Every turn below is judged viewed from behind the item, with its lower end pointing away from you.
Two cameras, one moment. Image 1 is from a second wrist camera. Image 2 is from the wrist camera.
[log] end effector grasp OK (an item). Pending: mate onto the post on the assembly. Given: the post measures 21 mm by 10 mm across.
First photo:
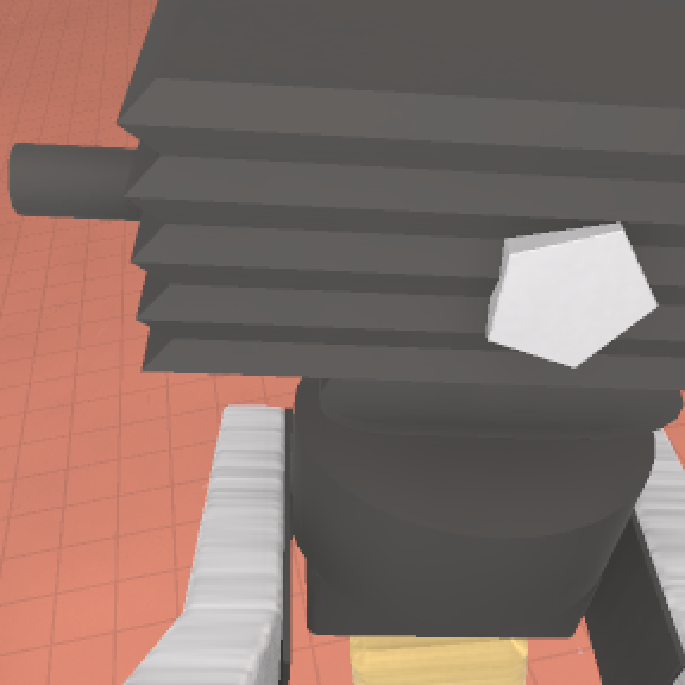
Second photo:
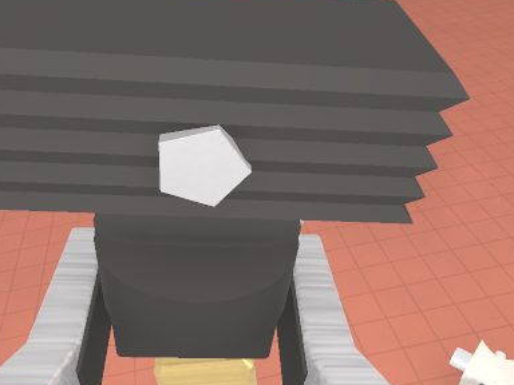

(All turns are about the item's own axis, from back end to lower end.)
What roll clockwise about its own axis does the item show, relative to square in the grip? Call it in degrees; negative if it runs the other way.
0.0
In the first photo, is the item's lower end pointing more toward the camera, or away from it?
Away
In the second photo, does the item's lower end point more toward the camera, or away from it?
Away
